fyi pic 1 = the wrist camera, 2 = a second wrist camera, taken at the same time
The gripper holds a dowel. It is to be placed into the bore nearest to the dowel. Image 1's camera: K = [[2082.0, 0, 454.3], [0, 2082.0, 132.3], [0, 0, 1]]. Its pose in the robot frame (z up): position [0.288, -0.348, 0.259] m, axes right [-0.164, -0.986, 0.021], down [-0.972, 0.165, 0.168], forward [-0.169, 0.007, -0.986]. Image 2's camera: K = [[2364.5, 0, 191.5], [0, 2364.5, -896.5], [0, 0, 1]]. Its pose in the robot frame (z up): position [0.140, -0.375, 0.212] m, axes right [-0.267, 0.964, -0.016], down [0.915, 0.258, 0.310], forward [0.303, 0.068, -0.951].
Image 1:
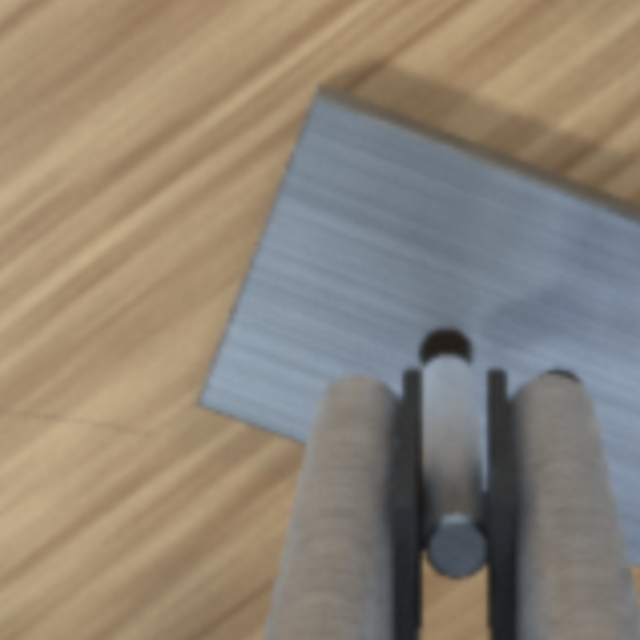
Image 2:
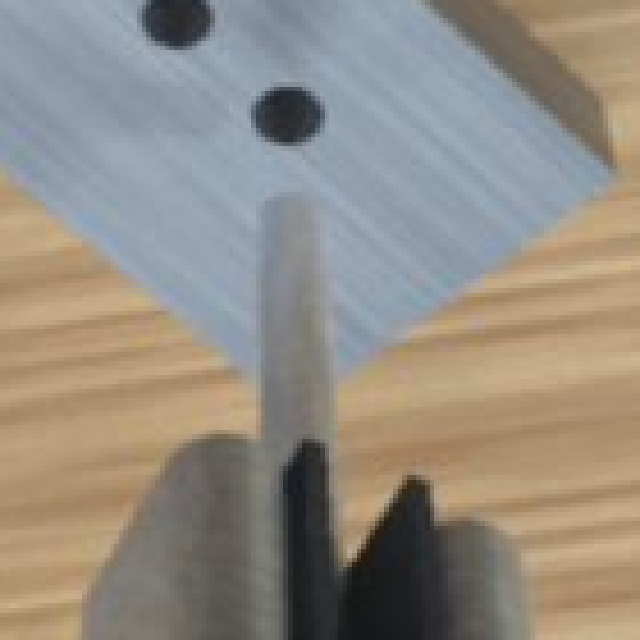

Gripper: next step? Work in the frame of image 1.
It's lined up and straight, so guide it straight in.
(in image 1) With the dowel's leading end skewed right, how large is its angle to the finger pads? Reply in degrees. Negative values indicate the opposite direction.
-1.2
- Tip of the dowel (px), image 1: (447, 380)
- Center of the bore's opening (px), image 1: (446, 353)
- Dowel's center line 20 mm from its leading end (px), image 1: (452, 462)
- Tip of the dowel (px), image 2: (290, 216)
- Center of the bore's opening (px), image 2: (287, 115)
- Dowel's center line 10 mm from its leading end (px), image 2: (295, 353)
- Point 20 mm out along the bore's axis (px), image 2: (296, 380)
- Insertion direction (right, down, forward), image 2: [0.02, -0.31, 0.95]
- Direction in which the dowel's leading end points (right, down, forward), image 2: [0.01, -0.31, 0.95]
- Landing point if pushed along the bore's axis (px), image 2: (287, 117)
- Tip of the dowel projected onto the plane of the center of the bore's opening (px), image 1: (445, 352)
